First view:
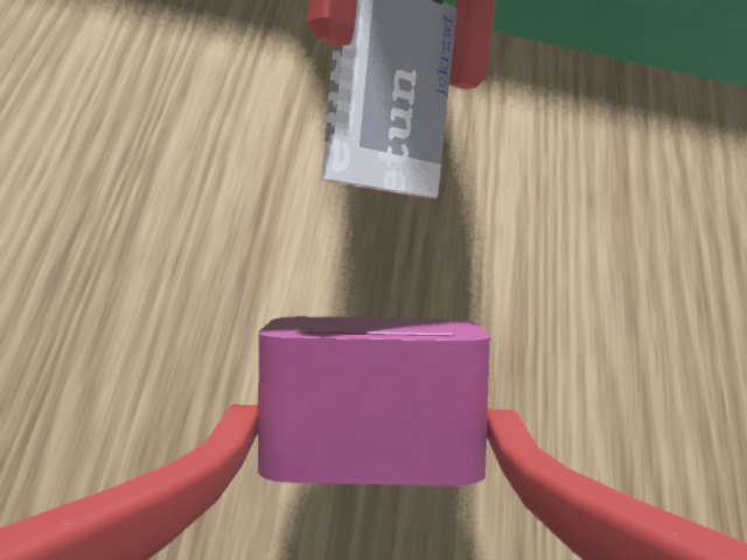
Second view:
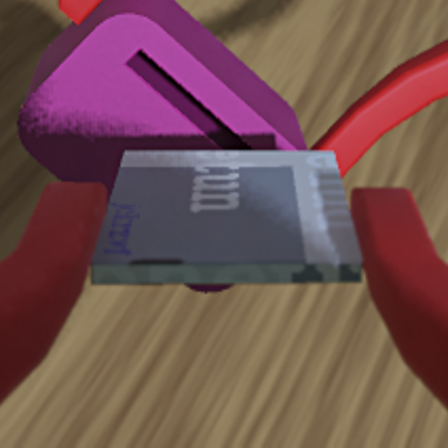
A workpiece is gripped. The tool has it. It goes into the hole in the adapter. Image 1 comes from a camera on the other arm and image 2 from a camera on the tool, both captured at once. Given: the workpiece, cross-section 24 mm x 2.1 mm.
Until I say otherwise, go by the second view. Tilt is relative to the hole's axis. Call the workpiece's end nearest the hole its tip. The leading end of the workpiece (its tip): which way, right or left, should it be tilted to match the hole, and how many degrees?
Left, 3°

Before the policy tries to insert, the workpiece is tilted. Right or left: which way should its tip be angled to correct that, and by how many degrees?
Left, 3 degrees

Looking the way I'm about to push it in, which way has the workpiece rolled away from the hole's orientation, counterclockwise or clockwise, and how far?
Counterclockwise, 44°.

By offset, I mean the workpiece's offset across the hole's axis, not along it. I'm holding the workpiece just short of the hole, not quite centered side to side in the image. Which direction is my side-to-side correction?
Leftward.

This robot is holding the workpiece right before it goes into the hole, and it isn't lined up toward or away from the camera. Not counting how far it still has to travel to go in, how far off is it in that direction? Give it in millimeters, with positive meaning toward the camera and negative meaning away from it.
+2.7 mm

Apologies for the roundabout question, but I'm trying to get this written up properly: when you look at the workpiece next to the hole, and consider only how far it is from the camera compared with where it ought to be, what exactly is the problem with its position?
It's too close to the camera

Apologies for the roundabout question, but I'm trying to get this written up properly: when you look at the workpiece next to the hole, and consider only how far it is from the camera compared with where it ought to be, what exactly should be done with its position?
Move it farther from the camera

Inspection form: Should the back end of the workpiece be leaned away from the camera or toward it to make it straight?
The back end should be leaned 3° away from the camera.

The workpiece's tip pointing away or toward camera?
away
